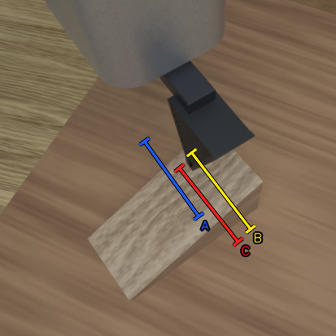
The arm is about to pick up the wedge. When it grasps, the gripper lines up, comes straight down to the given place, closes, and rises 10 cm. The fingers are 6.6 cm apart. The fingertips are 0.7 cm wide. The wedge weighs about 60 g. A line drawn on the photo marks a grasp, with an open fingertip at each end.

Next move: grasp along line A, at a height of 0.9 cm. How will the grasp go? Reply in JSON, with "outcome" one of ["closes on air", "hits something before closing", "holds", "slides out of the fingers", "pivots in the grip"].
{"outcome": "hits something before closing"}
